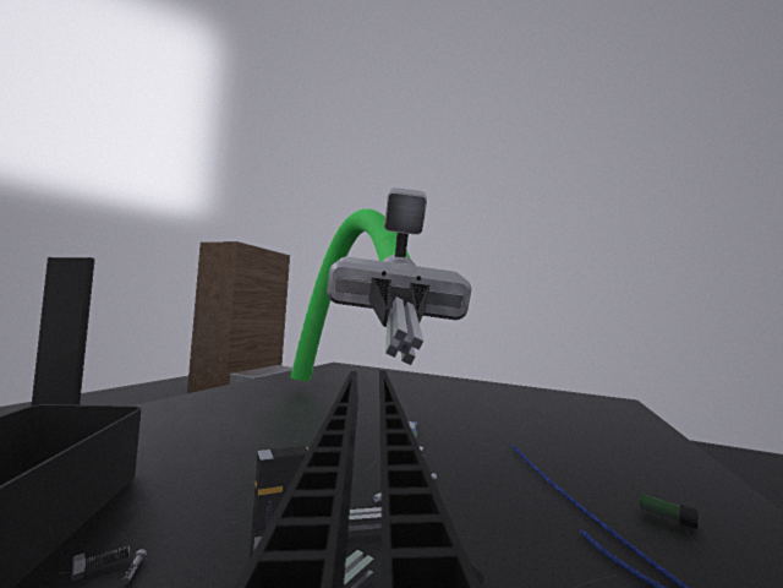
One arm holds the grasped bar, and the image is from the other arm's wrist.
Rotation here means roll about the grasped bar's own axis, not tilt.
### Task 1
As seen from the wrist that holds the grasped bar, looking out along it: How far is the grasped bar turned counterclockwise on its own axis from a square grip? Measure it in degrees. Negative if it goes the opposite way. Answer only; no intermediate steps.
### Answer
18.5
